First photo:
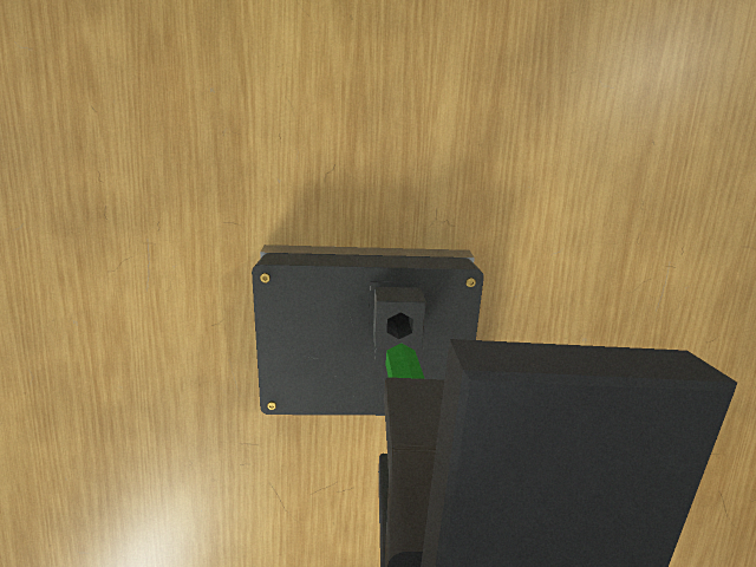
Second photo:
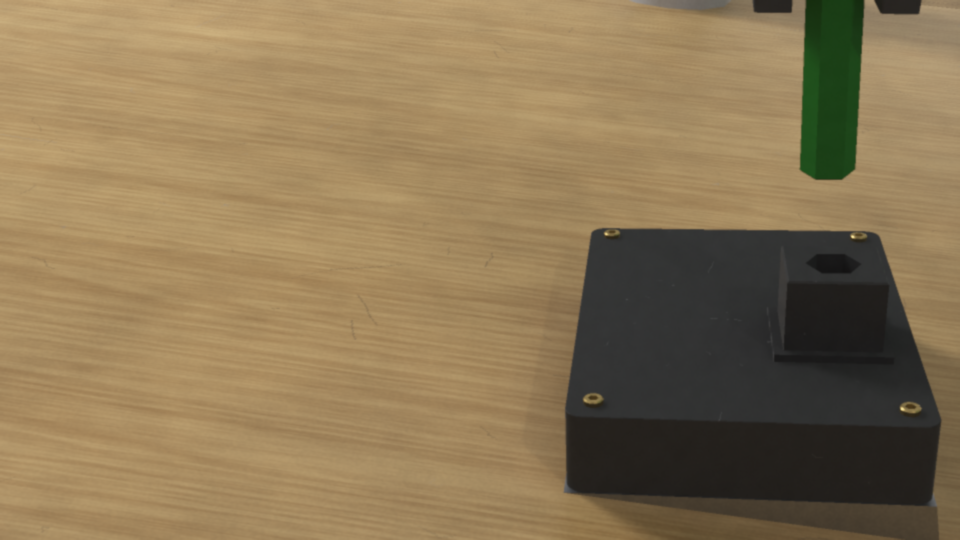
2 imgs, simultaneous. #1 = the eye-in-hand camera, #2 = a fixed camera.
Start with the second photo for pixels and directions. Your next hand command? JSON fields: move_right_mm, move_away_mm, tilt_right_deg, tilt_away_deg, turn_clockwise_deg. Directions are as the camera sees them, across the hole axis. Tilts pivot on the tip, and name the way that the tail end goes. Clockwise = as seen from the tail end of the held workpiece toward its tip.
{"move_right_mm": 2.5, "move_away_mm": -1.5, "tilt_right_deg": 1, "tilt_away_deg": 3, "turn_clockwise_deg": -1}

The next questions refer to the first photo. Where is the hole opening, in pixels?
(399, 325)

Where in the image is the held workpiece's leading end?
(400, 356)

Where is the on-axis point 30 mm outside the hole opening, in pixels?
(409, 366)

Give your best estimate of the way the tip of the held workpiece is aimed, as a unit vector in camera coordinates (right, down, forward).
[-0.08, -0.35, 0.93]

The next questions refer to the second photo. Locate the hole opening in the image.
(833, 263)

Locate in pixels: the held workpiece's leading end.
(827, 171)

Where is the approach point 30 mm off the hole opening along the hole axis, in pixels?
(843, 127)

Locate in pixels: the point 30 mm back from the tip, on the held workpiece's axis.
(833, 29)

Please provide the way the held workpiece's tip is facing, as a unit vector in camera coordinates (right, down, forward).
[0.07, 0.88, 0.46]

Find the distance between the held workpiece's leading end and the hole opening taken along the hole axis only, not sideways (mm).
19.9 mm

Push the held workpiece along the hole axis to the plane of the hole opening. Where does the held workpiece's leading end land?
(821, 259)

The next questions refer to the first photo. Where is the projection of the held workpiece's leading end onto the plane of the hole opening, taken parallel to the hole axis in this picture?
(395, 331)

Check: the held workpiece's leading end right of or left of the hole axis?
left

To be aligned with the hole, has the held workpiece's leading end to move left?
no
